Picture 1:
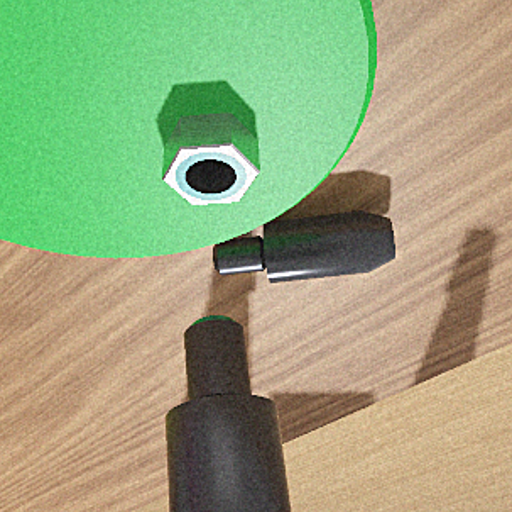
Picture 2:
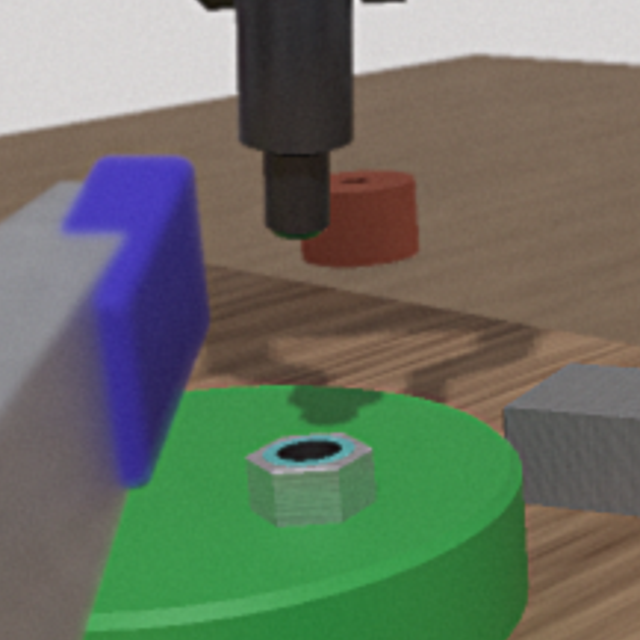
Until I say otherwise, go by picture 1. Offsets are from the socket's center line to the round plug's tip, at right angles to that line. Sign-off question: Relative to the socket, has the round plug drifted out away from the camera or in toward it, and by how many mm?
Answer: In toward the camera, 1.4 mm
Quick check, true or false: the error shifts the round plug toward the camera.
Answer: True
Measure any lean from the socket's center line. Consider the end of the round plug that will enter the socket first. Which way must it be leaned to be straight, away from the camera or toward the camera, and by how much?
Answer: Away from the camera, 5.8°
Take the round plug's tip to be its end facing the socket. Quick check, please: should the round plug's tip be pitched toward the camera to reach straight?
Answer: No
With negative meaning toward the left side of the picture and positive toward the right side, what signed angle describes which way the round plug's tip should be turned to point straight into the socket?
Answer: +5.0°
